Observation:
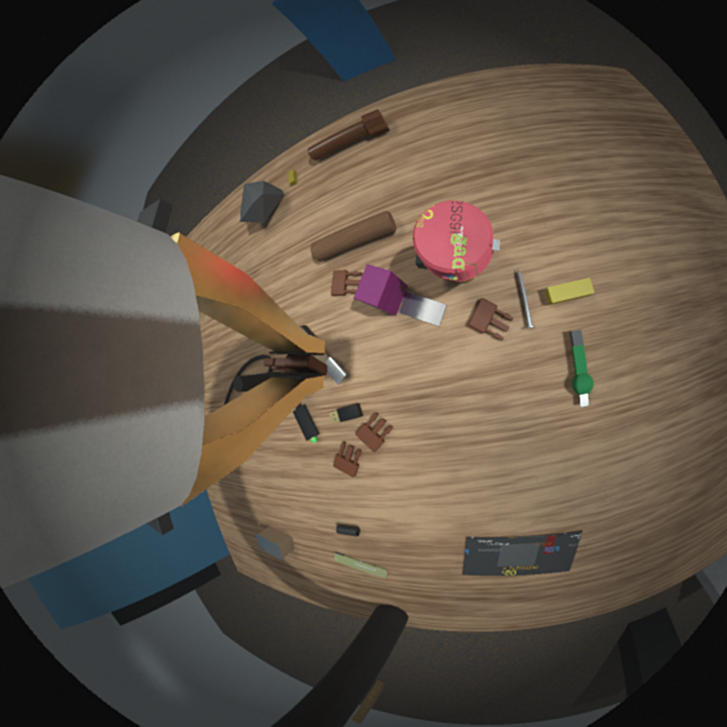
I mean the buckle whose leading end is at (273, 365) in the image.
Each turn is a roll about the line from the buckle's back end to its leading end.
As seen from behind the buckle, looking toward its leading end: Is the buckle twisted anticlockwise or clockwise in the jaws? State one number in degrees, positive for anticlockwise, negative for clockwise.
-14.7
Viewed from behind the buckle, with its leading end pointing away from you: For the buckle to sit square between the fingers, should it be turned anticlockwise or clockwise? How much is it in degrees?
Anticlockwise, 14.7°
